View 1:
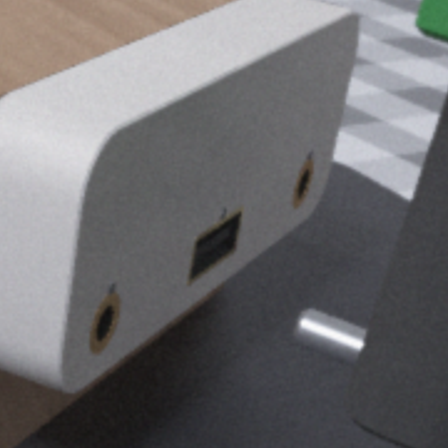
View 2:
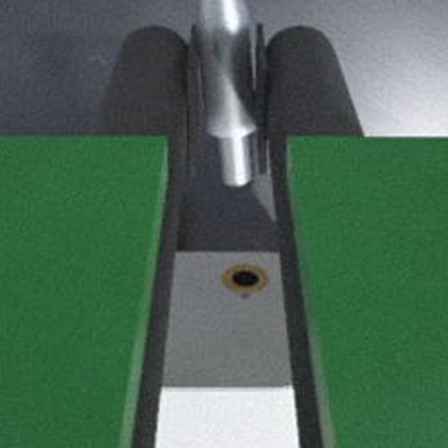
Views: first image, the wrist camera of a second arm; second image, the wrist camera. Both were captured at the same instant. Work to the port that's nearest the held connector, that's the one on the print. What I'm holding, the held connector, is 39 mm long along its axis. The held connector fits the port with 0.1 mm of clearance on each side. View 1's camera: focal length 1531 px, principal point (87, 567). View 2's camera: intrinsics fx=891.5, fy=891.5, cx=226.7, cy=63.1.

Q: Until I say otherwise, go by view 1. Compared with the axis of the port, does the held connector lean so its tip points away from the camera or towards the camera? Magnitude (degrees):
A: 7° towards

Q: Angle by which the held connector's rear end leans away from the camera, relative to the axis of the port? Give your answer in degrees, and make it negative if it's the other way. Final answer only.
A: 7

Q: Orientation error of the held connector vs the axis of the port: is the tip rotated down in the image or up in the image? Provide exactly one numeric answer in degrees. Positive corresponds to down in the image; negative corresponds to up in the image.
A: -3

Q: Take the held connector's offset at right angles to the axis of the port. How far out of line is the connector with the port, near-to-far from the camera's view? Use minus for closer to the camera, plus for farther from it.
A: -2.0 mm

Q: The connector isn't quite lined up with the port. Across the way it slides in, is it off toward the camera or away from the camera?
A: toward

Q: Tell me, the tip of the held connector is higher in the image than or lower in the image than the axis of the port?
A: higher

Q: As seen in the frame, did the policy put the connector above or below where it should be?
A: Above
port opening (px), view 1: (104, 323)
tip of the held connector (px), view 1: (297, 324)
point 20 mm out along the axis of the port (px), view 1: (226, 365)
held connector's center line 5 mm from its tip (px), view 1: (330, 337)
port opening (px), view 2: (245, 278)
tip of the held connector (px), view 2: (236, 181)
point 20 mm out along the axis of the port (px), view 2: (246, 196)
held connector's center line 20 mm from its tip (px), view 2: (227, 80)
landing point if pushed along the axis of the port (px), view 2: (236, 306)
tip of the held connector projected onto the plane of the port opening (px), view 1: (118, 265)

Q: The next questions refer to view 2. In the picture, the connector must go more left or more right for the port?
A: More right

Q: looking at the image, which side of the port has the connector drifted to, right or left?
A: left
